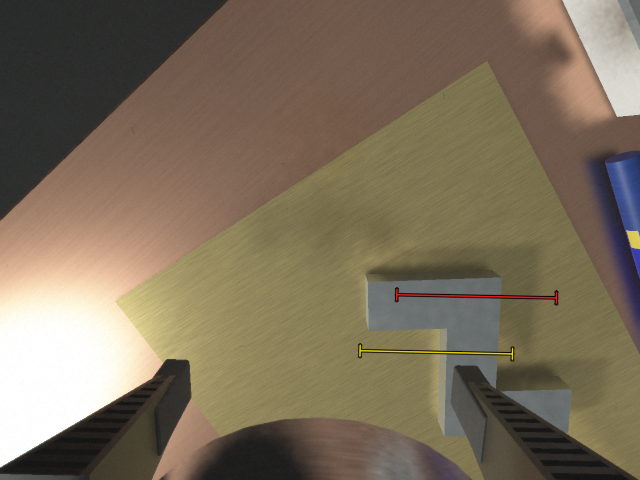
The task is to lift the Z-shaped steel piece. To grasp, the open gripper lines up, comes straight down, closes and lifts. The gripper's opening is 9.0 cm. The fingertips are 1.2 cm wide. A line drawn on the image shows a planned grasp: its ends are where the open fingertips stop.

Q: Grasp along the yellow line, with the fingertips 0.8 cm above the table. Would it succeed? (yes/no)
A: yes
